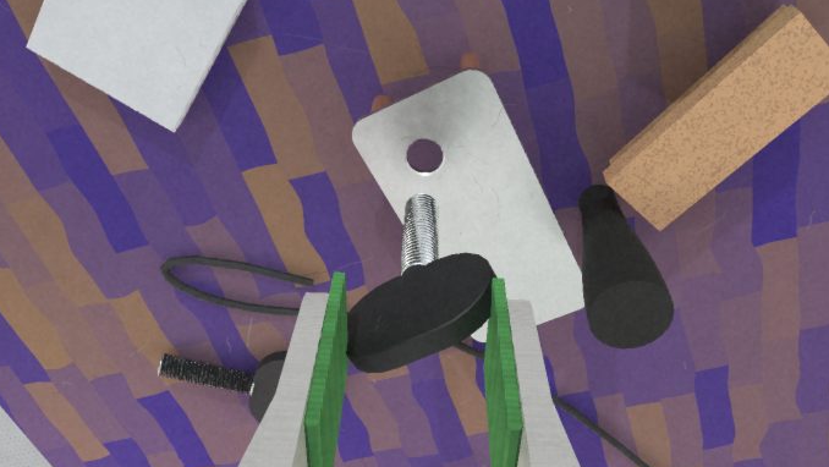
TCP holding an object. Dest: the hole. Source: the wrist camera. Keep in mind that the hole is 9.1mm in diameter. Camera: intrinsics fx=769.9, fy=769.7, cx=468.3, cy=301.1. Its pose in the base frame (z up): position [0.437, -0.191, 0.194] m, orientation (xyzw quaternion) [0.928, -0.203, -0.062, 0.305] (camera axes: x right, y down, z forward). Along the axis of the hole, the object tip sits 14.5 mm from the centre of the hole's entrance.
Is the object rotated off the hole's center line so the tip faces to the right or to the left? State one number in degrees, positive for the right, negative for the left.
-1

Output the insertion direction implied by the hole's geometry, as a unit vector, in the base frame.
[0.00, 0.00, -1.00]

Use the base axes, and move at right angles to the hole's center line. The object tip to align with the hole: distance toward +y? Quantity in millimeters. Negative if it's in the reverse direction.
5.2

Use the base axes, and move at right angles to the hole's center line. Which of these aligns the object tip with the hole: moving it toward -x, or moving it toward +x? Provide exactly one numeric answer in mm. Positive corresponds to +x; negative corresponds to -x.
2.8

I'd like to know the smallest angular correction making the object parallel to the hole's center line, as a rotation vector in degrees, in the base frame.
[0, -2, 0]

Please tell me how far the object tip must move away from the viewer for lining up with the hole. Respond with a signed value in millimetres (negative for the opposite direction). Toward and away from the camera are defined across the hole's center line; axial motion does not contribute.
-5.9

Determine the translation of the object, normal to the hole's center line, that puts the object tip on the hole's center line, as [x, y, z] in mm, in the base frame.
[2.8, 5.2, 0.0]
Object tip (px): (421, 207)
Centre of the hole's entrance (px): (424, 157)
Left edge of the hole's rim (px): (406, 155)
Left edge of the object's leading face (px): (405, 206)
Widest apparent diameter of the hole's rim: 37 px
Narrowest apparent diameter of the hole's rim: 33 px
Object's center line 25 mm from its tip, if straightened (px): (416, 266)
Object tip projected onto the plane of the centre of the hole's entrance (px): (423, 178)
